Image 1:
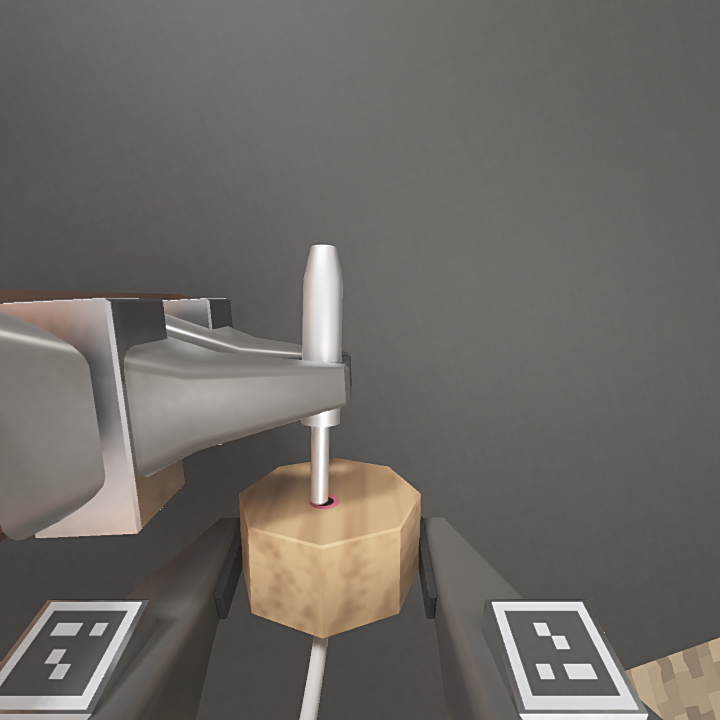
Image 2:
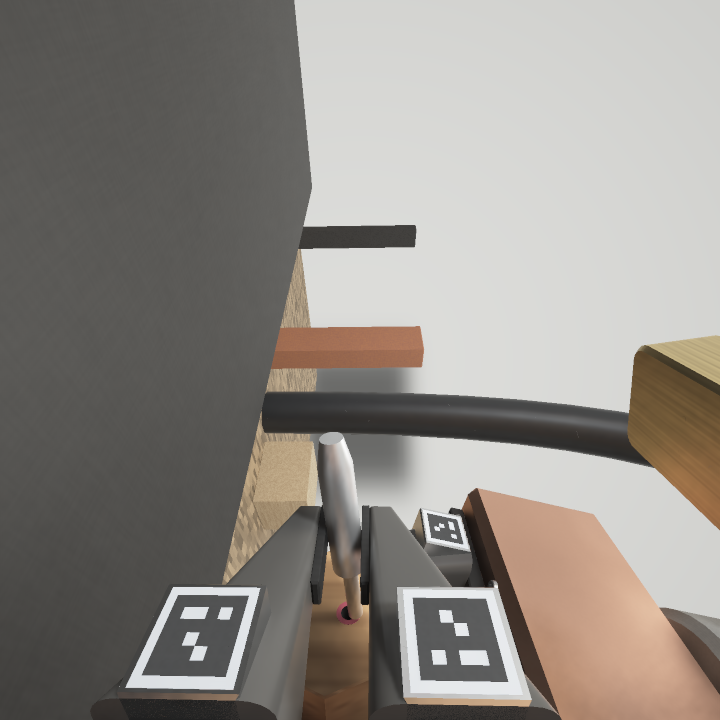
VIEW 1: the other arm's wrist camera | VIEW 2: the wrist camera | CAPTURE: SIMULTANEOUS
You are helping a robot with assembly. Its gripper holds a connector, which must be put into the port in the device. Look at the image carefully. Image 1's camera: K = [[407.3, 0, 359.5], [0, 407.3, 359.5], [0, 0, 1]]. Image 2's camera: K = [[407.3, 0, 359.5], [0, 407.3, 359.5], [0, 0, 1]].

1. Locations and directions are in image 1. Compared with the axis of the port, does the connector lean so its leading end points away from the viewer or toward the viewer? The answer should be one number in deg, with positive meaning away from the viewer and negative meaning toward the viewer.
-4
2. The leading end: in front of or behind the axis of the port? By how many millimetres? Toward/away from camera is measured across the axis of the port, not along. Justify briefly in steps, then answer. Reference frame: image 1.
Image 1: leading end at [319, 502], port at [324, 501]
Image 2: leading end at [355, 614], port at [348, 612]
Let g be the gap along the axis, d the offset away from image 1's camera, and s the offset to the right in image 1
s ≈ -1.3 mm
In image 1 it looks -0.1 mm out along the axis: 0.89 g + 0.46 d = -0.1
In image 2 it looks 1.9 mm across the axis (right is positive): -1.0 d - 0.01 s = 1.9
Solving: g = 0.9 mm, d = -1.9 mm
So: In front, 1.9 mm
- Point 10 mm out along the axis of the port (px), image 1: [324, 459]
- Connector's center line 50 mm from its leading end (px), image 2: [334, 459]
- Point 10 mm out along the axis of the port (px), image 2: [347, 586]
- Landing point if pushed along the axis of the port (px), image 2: [355, 616]
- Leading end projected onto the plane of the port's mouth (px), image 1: [319, 506]
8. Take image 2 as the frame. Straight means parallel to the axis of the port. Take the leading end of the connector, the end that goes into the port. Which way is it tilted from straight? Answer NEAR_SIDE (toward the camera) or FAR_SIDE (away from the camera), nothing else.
NEAR_SIDE
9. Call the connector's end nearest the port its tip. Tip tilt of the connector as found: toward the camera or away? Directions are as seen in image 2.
As found, the tip is tilted 2° toward the camera.
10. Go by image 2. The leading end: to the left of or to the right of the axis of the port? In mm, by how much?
Right, 1.9 mm
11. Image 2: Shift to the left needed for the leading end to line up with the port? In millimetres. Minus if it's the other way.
+1.9
